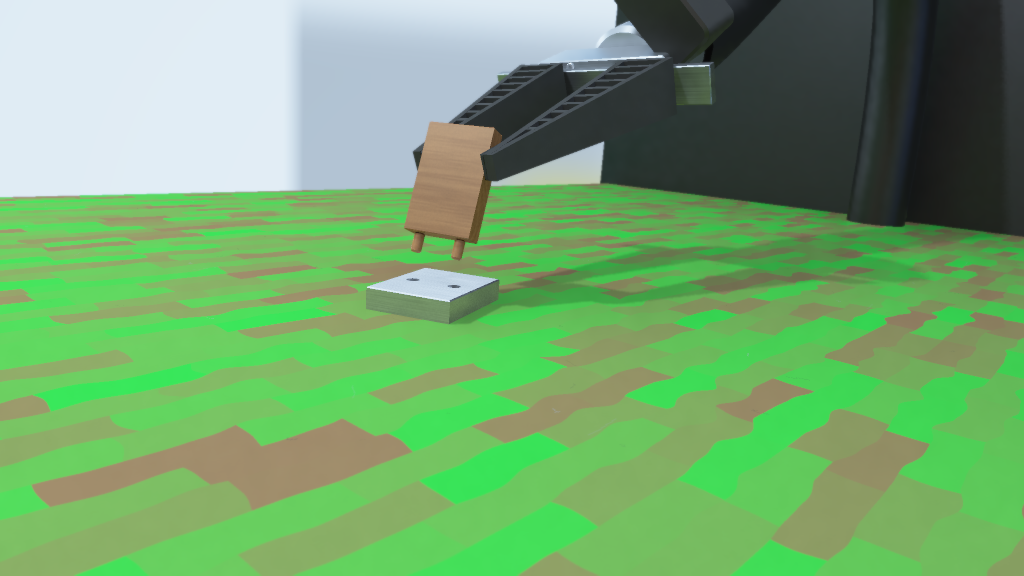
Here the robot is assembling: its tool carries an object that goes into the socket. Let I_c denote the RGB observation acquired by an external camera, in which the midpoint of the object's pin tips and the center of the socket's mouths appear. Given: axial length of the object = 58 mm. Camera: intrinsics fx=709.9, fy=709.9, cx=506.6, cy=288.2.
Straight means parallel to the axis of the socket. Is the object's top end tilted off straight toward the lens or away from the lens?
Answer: Away from the lens, 17.1 degrees.

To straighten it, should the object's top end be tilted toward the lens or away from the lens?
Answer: Toward the lens, 17.1 degrees.

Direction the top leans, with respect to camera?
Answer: Away from the camera.

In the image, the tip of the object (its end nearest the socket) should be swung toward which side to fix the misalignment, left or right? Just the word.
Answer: right
